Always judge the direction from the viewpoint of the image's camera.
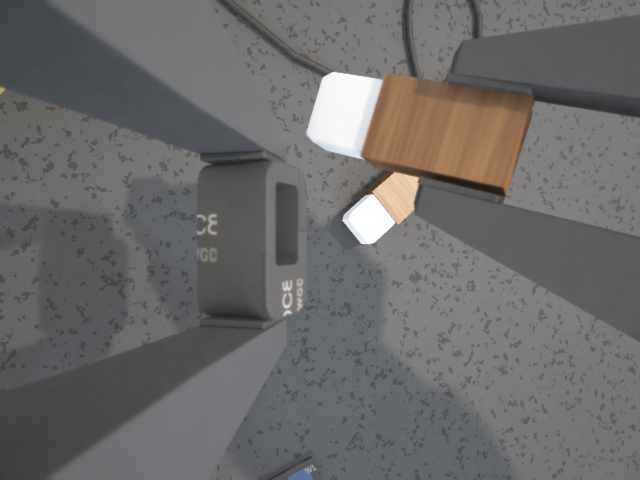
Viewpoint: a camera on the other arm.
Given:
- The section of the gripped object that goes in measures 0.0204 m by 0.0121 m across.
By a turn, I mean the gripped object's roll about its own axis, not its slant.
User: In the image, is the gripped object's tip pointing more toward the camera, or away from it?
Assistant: Away

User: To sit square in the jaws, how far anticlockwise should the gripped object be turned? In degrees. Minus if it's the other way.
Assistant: +9

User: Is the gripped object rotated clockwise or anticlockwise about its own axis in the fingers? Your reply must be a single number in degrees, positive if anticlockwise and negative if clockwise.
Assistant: -9
